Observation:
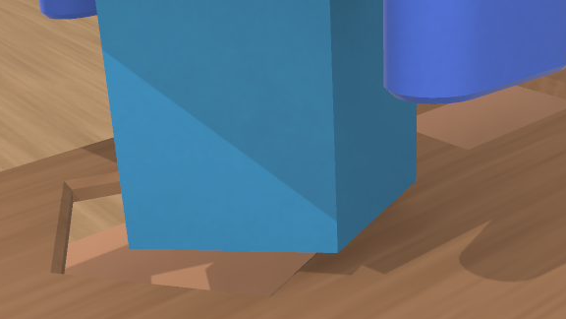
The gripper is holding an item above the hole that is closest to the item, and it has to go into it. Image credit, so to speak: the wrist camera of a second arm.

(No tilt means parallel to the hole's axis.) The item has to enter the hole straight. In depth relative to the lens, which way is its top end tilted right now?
Away from the lens

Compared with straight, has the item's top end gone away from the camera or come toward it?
Away

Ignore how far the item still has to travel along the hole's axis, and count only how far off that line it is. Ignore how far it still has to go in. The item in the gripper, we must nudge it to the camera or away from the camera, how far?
To the camera, 0.8 mm.

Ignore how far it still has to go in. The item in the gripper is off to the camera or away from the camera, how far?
Away from the camera, 0.8 mm.

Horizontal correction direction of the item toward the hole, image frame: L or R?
L

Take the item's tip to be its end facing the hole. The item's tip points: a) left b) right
b

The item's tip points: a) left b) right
b
